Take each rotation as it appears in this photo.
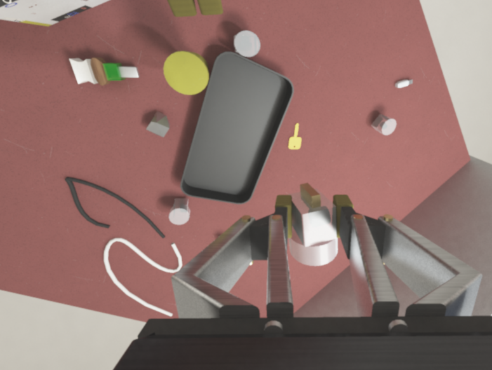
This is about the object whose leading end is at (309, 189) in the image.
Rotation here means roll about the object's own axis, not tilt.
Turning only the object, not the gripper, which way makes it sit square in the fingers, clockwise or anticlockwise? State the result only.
Clockwise
